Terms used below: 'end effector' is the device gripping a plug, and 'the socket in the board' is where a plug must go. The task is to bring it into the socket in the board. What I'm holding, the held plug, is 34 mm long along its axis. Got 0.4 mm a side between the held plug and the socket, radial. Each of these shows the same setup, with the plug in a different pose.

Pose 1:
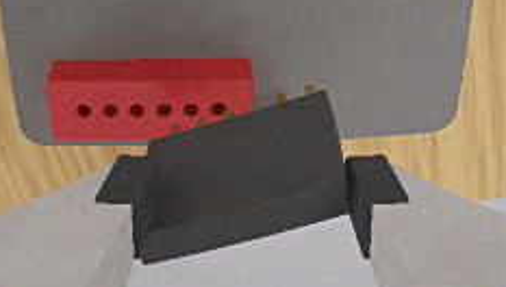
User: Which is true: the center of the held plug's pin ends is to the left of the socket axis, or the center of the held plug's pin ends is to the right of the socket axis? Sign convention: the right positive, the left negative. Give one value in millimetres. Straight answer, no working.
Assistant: 17

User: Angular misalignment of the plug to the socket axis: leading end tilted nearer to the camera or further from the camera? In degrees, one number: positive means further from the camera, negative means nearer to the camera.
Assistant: 4.6

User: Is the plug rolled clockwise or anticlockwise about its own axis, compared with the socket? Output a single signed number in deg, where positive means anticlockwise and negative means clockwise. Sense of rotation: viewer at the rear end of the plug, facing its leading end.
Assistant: 18.8

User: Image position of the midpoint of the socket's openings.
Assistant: (150, 111)

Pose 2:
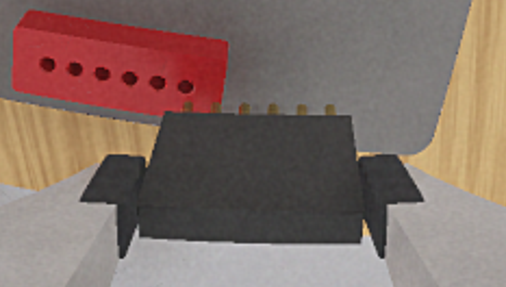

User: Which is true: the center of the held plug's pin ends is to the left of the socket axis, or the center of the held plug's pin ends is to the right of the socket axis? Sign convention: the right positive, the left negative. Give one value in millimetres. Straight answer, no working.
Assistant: 26

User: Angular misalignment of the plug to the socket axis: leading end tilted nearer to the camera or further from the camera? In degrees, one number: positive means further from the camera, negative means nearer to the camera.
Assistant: 0.0

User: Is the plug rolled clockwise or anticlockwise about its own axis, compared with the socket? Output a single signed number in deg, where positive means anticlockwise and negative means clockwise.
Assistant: 8.7

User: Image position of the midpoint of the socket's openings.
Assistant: (115, 77)

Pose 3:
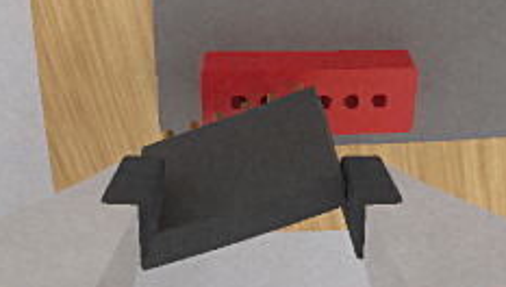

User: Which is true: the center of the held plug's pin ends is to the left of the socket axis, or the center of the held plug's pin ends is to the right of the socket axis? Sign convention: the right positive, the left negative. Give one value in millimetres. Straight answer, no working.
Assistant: -14

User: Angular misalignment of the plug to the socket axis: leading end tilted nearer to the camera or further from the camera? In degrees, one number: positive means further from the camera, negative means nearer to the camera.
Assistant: 0.7

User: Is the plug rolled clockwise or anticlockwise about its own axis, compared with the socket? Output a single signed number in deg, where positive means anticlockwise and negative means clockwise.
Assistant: 21.8

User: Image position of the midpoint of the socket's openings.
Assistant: (309, 103)
